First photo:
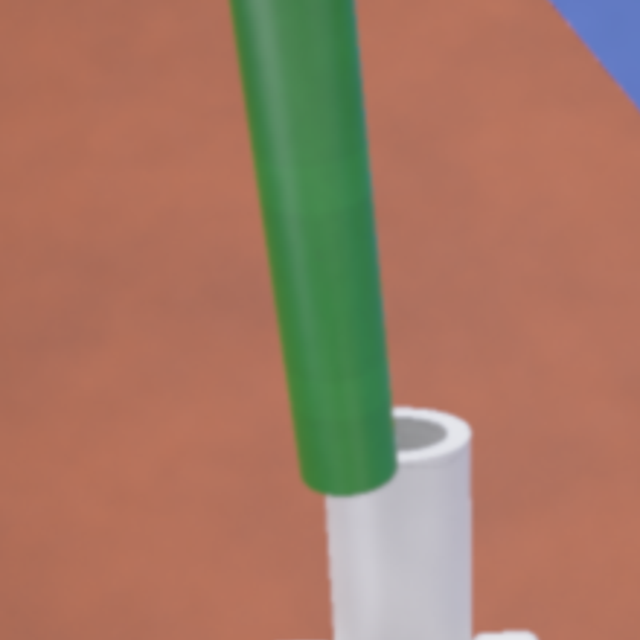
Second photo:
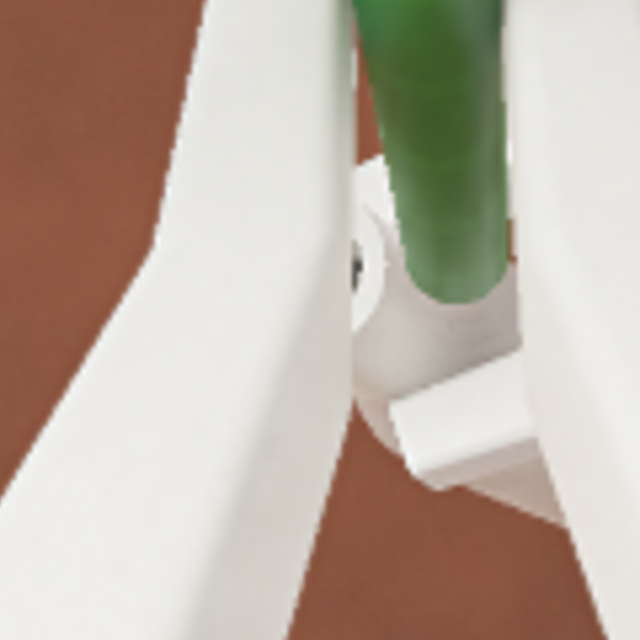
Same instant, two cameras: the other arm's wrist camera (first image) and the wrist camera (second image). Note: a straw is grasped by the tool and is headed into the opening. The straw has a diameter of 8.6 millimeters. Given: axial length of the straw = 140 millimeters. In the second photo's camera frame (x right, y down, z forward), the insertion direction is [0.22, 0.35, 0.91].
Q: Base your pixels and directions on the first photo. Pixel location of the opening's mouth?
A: (396, 433)
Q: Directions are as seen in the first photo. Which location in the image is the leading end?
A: (349, 467)
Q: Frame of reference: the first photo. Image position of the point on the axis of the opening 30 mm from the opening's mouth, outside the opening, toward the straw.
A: (384, 98)
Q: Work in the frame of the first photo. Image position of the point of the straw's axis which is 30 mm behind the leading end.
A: (307, 123)
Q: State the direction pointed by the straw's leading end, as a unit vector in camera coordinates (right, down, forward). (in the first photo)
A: [0.06, 0.75, 0.66]
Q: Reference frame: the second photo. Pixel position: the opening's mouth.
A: (303, 269)
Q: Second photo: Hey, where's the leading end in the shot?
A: (457, 251)
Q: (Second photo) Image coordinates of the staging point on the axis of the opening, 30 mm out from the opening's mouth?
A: (175, 194)
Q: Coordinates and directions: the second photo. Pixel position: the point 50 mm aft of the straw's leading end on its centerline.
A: (437, 76)
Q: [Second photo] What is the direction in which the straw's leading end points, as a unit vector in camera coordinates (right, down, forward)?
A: [0.00, 0.39, 0.92]
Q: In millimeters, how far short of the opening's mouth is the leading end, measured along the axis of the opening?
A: 2 mm
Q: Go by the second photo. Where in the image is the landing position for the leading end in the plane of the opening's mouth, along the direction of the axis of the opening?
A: (462, 255)
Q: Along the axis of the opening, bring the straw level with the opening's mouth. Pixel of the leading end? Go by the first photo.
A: (350, 487)
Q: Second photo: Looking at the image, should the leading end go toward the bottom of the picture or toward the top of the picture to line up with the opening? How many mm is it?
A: Down, 1 mm
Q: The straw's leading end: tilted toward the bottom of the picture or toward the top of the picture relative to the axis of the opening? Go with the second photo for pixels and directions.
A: Down
